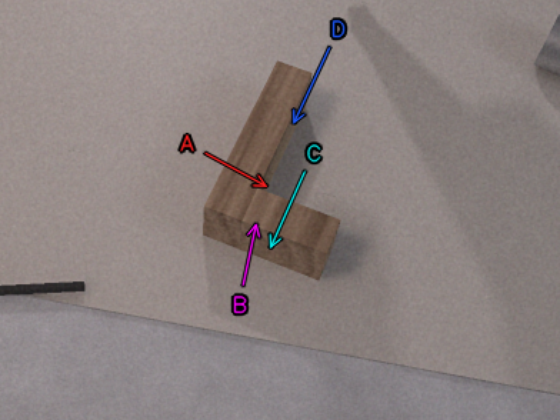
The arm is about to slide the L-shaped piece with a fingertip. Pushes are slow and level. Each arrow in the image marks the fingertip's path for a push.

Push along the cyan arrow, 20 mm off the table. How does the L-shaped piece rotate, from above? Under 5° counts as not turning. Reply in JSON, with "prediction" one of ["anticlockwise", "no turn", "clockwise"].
{"prediction": "clockwise"}
